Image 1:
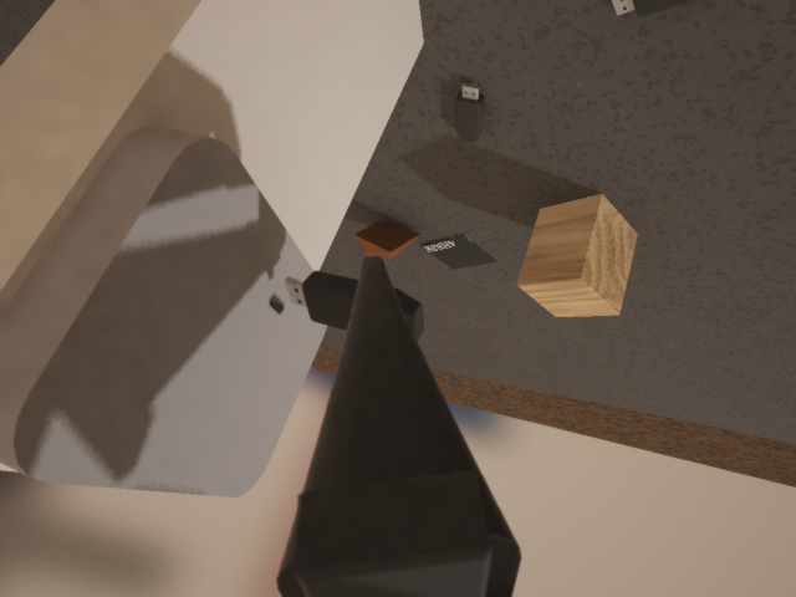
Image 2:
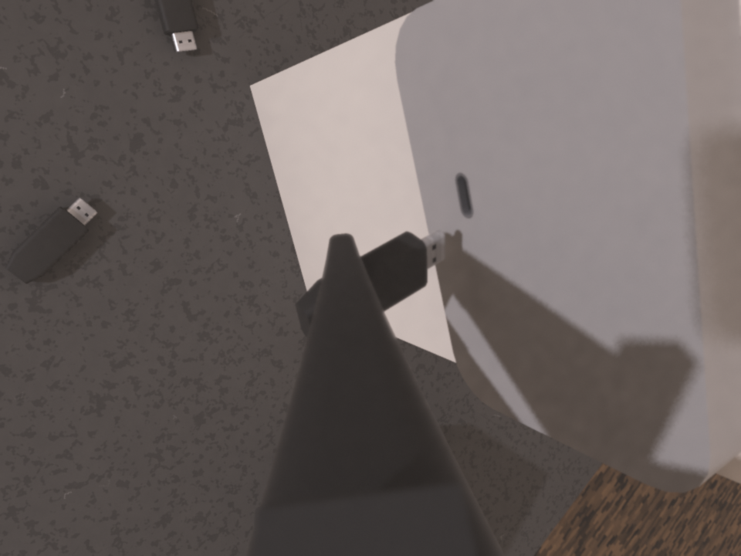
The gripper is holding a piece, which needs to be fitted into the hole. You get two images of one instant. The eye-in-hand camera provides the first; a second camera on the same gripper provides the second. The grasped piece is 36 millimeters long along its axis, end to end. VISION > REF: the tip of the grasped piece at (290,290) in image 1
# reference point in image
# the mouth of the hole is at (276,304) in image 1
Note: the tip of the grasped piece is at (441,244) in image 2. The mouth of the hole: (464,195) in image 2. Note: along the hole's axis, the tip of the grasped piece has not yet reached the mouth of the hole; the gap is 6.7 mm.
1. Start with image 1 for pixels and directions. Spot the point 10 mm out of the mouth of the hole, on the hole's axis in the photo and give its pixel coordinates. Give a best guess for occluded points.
(309,314)
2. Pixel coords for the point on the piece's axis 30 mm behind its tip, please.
(396,316)
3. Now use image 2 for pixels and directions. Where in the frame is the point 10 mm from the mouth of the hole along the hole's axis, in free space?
(427,208)
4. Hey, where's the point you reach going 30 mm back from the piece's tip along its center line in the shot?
(329,309)
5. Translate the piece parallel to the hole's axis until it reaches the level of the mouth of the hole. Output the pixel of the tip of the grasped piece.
(465,235)
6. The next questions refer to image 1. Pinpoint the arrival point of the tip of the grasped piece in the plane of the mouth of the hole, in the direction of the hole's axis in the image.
(267,283)
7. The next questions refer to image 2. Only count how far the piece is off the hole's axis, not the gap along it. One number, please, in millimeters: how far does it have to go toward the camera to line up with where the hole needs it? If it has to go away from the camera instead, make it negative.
+4.6 mm
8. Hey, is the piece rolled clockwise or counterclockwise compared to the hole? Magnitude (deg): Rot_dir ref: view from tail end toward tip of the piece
clockwise, 26 deg
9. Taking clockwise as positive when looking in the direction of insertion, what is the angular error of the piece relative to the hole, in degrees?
26°
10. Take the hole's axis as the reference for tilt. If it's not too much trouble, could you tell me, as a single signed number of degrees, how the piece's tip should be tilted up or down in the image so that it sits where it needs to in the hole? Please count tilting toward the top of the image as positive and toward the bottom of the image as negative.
-8°
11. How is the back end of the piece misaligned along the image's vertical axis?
Tilted down
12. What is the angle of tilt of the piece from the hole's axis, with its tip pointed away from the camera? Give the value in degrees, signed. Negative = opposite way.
-2
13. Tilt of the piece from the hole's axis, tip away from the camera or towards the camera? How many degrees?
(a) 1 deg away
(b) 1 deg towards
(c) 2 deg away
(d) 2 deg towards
d
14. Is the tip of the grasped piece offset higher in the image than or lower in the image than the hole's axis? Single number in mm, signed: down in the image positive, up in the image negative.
+8.1
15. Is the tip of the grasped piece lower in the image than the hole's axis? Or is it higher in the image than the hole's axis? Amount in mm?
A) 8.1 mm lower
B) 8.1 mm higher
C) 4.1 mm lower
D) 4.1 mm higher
A
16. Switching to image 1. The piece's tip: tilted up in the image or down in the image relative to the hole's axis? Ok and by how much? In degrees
down, 2 deg
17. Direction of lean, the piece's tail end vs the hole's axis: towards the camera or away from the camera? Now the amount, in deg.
towards, 8 deg
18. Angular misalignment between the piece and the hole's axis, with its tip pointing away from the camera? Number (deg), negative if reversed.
+8
